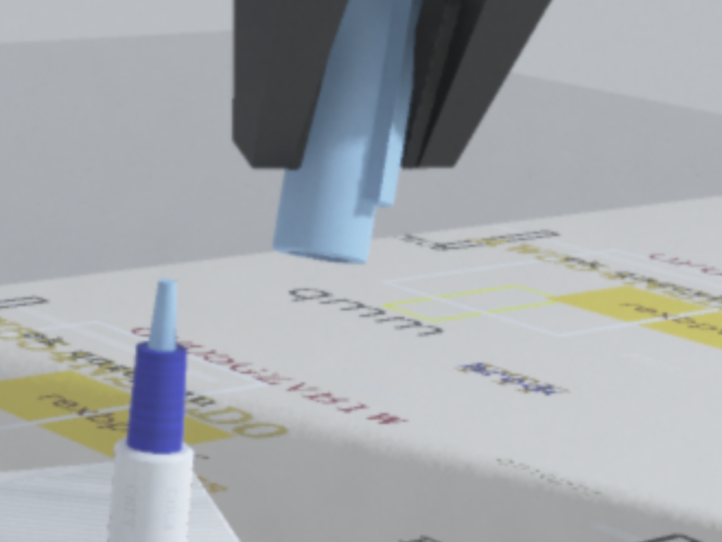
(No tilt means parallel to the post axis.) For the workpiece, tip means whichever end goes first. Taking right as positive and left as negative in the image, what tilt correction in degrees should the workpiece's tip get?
4.5°
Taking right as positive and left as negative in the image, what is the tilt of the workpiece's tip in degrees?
-4.5°
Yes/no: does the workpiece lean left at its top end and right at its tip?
no
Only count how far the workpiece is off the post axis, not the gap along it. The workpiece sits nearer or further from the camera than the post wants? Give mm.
Further, 4.2 mm.
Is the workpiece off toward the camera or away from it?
away
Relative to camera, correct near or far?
Near
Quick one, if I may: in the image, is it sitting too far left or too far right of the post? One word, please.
right
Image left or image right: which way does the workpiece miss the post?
Image right
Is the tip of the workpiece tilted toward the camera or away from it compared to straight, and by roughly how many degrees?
Toward the camera, 17.1°
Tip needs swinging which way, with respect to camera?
Away from the camera.
